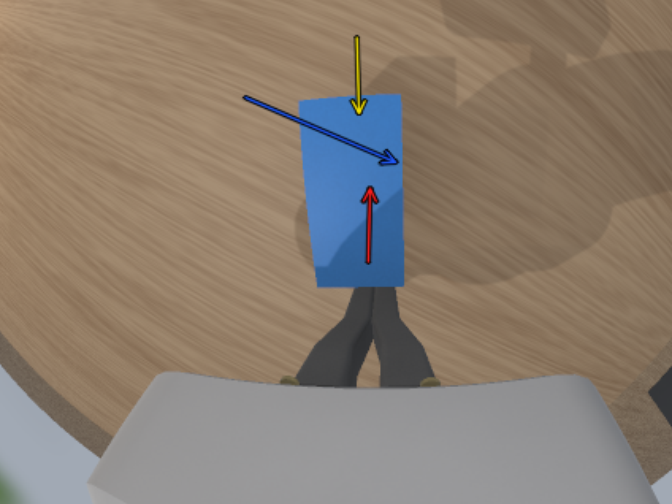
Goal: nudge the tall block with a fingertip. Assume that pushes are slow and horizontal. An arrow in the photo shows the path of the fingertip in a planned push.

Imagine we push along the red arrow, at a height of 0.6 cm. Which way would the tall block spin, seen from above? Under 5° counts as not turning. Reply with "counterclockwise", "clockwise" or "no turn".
no turn
